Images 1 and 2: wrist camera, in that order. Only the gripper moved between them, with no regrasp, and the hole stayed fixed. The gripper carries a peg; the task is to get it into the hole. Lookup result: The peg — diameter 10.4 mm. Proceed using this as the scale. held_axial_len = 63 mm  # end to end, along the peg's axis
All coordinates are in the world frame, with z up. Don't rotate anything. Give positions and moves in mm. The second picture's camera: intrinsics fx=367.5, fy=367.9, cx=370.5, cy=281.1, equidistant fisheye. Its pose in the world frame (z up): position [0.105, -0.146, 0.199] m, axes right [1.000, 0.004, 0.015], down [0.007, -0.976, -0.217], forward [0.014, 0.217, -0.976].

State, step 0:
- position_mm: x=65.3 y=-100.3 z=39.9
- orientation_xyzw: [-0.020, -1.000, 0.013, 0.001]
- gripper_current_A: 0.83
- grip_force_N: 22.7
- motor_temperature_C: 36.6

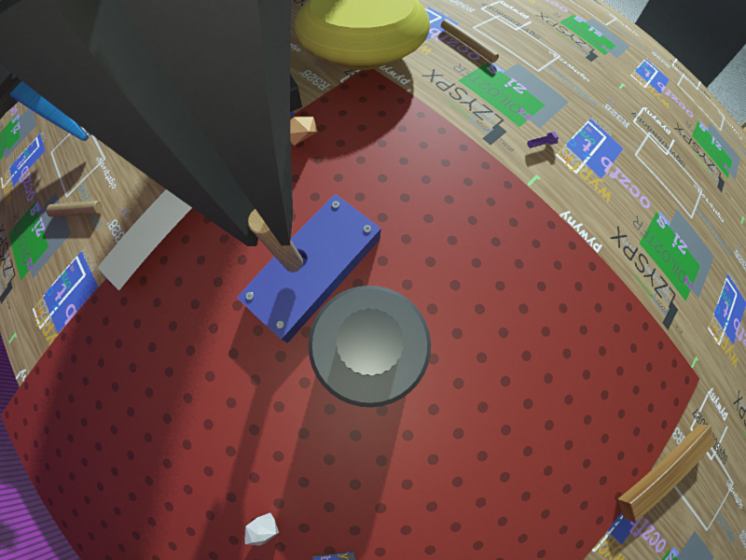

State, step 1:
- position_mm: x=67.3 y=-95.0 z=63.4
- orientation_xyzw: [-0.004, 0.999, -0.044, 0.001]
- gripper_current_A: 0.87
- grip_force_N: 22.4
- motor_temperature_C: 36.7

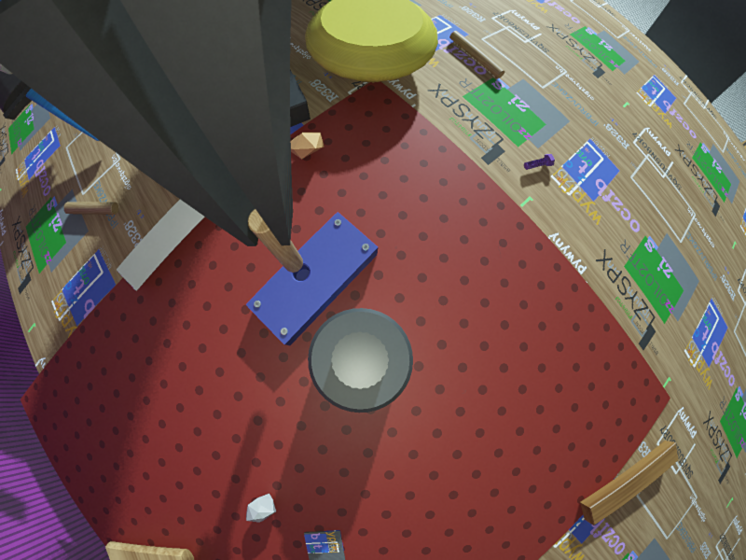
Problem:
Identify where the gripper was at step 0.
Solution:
x=65.3 y=-100.3 z=39.9
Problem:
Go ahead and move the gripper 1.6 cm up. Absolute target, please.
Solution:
x=67.3 y=-95.0 z=79.4
